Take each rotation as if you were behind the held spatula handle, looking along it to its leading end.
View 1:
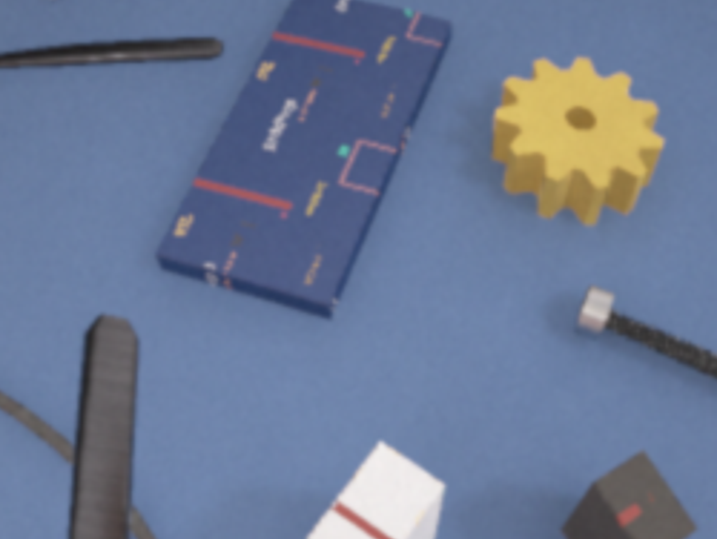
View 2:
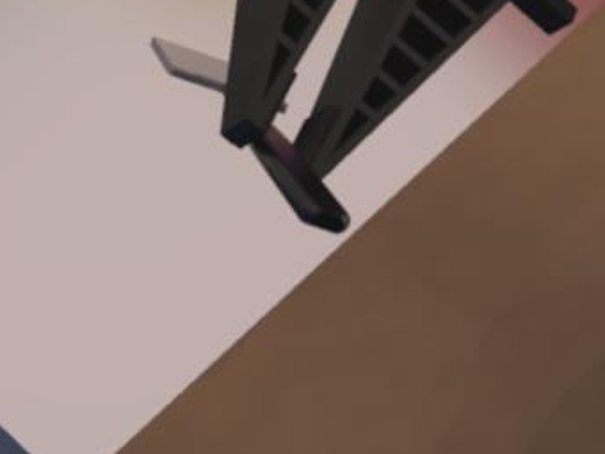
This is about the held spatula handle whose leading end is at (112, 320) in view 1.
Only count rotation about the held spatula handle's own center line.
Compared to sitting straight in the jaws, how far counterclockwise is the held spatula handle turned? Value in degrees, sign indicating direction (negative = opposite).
-21
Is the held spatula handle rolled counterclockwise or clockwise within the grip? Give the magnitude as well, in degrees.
clockwise, 21 degrees
